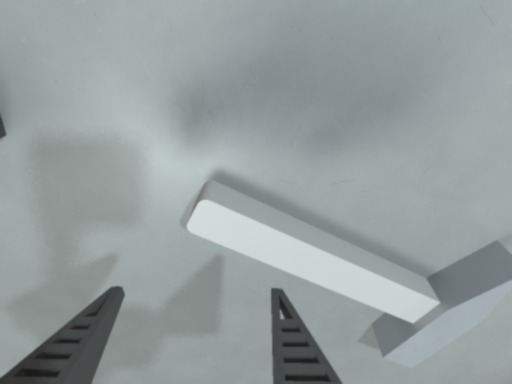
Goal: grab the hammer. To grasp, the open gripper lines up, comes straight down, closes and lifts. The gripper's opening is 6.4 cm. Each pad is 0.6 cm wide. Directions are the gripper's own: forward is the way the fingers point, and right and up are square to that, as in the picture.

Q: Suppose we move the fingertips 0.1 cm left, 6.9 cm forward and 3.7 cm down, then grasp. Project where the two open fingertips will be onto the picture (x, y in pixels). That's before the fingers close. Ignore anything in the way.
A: (172, 247) and (264, 248)

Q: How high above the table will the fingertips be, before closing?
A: 0.9 cm

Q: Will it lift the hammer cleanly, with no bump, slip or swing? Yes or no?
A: No

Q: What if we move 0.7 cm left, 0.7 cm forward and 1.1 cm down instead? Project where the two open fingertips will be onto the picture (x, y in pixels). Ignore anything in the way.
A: (120, 293) and (254, 295)

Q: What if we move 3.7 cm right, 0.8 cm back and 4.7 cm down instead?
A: (213, 369) and (344, 371)

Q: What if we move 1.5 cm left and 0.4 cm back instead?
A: (86, 297) and (236, 299)

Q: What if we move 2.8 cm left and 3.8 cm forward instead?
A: (99, 233) and (217, 234)
